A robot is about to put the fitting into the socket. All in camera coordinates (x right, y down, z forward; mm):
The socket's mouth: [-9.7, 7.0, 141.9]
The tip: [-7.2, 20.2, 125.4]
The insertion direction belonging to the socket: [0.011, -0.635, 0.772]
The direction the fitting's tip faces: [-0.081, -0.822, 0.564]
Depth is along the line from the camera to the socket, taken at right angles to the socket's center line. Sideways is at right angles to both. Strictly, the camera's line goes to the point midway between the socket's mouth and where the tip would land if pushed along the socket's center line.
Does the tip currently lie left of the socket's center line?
no
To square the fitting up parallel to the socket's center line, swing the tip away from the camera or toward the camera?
away
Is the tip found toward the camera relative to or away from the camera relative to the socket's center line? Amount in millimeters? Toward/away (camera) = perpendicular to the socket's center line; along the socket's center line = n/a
0.6 mm toward
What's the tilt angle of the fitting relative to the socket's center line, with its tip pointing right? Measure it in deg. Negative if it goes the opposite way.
-7
